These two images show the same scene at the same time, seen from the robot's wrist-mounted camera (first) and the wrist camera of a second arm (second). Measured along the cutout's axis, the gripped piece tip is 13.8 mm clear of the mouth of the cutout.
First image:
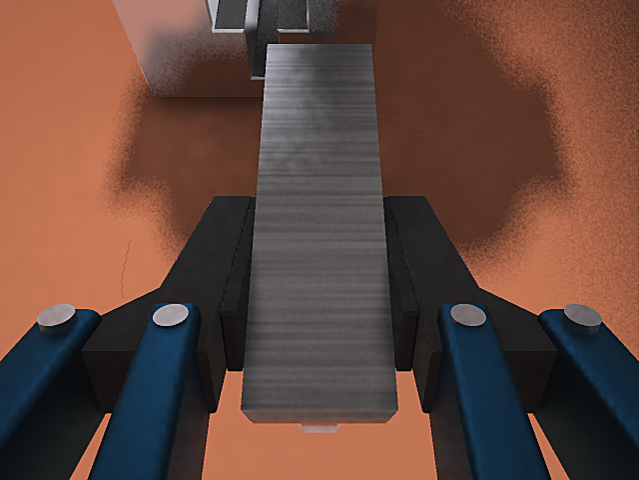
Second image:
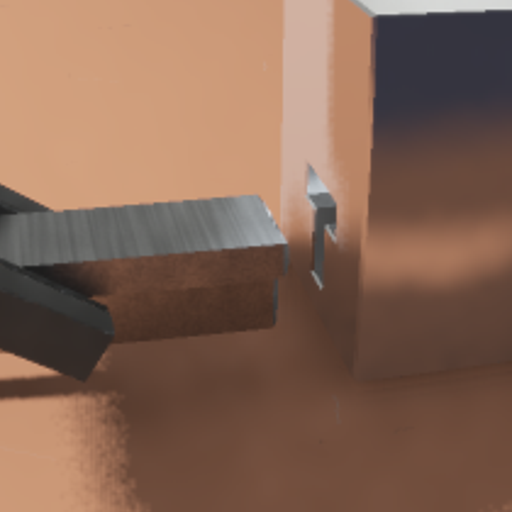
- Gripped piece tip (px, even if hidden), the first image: (319, 80)
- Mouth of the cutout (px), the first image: (262, 43)
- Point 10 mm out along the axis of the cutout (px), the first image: (259, 69)
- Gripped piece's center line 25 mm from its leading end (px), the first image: (319, 159)
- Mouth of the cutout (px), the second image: (318, 231)
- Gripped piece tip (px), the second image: (274, 268)
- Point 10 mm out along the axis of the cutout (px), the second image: (275, 235)
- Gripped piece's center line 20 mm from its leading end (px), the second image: (180, 277)
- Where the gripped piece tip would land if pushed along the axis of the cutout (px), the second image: (337, 262)
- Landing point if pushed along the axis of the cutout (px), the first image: (319, 42)
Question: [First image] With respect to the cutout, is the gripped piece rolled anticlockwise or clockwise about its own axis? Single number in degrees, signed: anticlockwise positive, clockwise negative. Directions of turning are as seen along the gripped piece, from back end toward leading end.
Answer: 0
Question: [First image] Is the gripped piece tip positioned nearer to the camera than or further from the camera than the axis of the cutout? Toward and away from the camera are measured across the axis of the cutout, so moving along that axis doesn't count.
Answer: Nearer
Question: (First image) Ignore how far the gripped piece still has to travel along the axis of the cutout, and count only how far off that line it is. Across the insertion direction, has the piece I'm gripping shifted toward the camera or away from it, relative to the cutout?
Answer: It has shifted toward the camera.
